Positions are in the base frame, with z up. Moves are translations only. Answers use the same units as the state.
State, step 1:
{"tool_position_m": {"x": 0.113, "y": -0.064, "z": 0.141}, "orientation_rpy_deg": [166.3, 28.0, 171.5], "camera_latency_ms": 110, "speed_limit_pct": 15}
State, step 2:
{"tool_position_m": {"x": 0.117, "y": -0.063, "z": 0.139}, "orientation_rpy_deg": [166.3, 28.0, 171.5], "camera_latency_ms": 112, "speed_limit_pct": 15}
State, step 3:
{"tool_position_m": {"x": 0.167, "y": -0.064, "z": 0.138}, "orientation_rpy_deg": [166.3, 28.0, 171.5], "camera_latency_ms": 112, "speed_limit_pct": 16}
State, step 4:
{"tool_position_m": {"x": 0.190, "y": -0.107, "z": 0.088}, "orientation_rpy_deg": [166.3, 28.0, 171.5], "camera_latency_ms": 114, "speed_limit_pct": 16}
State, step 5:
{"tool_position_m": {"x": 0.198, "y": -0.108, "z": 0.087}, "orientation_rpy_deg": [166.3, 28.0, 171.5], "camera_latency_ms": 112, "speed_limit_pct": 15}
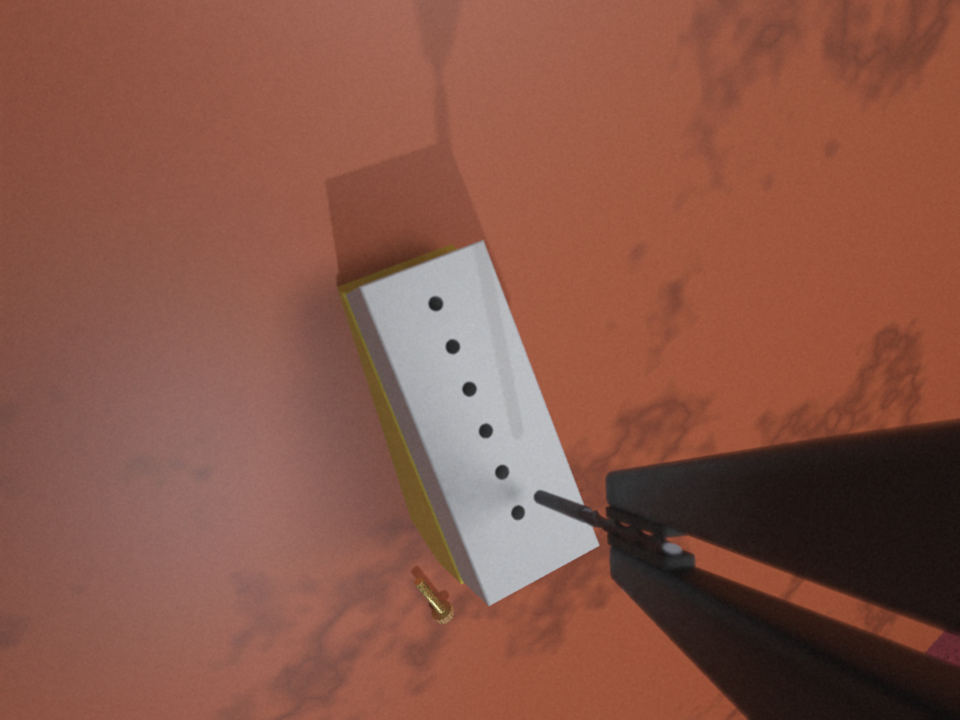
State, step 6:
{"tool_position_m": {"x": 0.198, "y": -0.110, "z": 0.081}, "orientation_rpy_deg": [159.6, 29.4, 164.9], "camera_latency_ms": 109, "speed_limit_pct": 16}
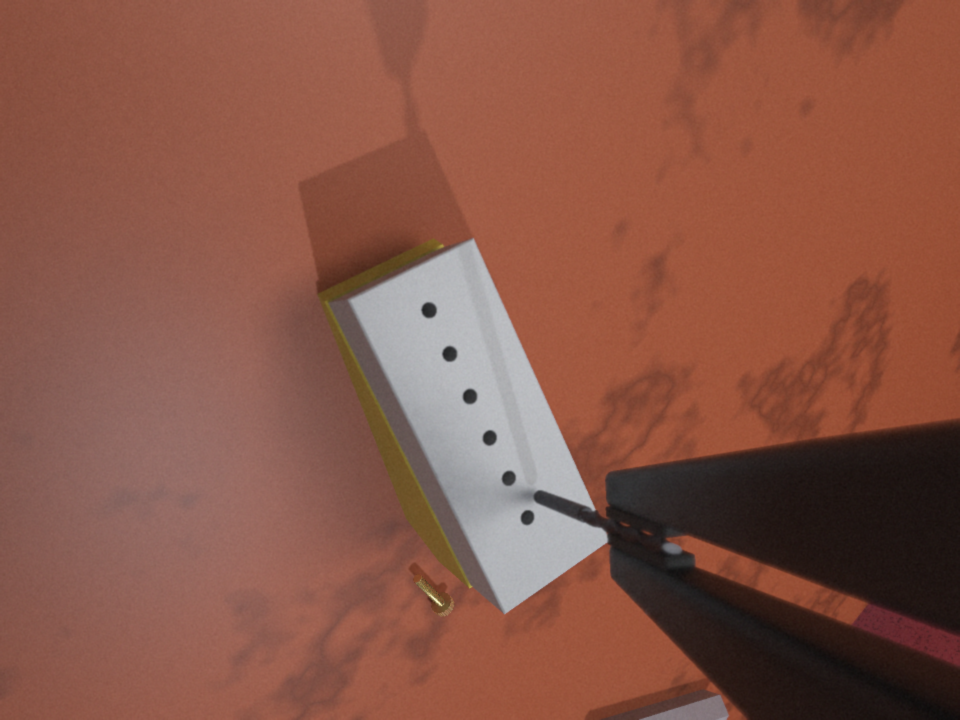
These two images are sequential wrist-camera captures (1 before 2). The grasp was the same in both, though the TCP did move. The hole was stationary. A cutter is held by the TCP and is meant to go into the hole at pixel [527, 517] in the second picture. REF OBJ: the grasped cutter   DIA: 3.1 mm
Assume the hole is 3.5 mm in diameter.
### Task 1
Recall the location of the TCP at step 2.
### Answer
{"x": 0.117, "y": -0.063, "z": 0.139}

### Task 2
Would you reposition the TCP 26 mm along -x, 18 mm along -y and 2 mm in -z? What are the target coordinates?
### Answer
{"x": 0.172, "y": -0.128, "z": 0.079}
